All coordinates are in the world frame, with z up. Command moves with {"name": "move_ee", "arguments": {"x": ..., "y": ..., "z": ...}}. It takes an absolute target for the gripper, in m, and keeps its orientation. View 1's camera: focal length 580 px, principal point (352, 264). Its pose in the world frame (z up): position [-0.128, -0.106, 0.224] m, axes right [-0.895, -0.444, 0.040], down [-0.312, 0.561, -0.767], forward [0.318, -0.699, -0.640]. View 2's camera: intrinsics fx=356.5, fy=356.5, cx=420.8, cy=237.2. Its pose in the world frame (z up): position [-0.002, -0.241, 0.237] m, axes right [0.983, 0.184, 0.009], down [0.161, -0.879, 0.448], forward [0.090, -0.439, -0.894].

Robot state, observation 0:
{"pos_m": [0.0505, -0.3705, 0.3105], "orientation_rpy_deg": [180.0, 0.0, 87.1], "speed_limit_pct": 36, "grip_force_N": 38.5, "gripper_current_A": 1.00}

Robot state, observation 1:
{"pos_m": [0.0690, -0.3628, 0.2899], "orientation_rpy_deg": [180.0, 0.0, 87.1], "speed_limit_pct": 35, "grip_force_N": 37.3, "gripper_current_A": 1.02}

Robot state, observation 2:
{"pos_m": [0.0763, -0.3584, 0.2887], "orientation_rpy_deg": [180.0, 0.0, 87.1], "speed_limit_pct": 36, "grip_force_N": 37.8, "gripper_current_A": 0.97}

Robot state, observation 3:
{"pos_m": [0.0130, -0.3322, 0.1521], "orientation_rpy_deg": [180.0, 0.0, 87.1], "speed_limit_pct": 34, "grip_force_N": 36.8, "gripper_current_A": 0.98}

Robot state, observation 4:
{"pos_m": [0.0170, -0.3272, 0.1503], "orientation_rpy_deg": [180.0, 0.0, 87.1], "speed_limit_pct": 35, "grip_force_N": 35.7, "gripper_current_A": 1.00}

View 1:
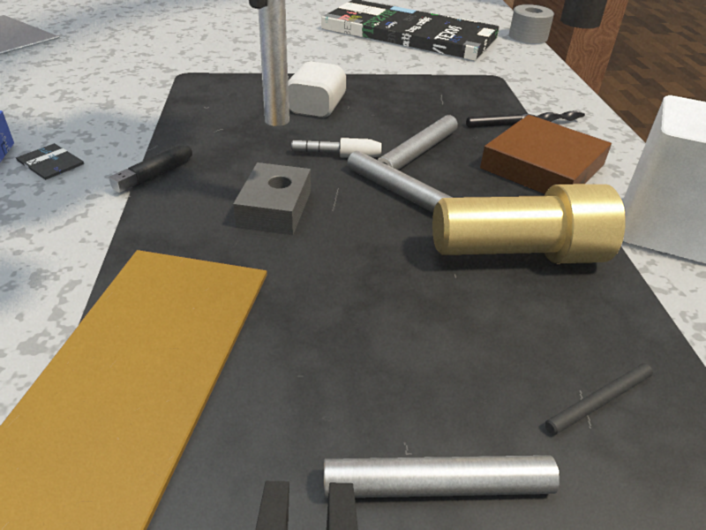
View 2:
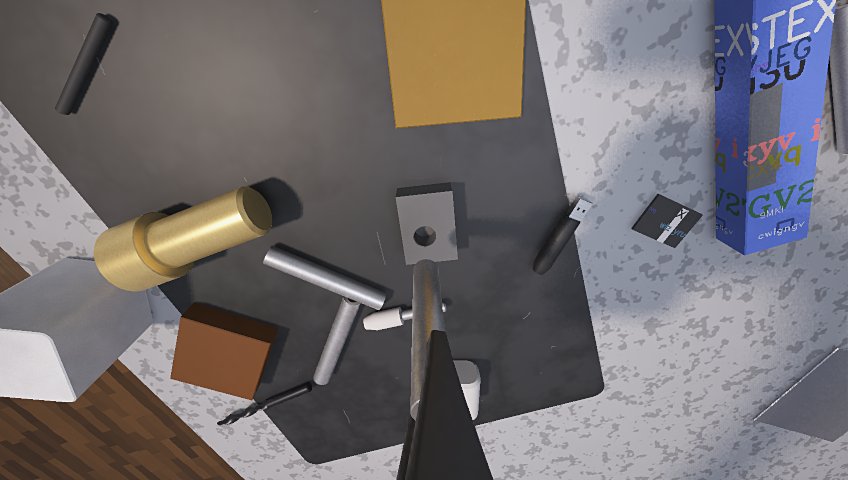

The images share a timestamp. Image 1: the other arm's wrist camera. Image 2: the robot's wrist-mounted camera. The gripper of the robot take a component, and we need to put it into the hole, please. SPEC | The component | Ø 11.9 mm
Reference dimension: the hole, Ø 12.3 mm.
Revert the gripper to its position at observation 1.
{"name": "move_ee", "arguments": {"x": 0.0690, "y": -0.3628, "z": 0.2899}}

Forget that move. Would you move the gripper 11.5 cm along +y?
{"name": "move_ee", "arguments": {"x": 0.0170, "y": -0.2122, "z": 0.1503}}
